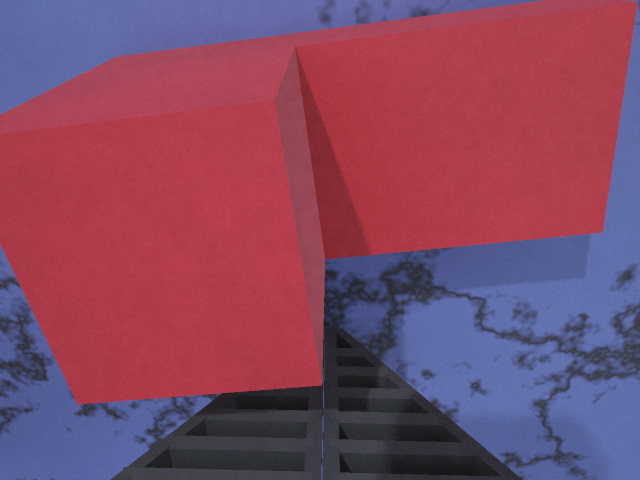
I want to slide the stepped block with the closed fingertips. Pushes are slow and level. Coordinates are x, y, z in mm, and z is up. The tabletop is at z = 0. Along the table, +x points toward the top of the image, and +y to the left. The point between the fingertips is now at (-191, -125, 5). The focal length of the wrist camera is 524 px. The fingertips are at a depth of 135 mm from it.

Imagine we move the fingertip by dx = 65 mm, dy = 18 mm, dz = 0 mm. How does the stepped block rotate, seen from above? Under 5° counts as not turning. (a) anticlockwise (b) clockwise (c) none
b

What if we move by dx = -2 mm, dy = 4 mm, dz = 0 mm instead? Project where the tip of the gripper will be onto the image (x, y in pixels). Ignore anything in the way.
(309, 354)
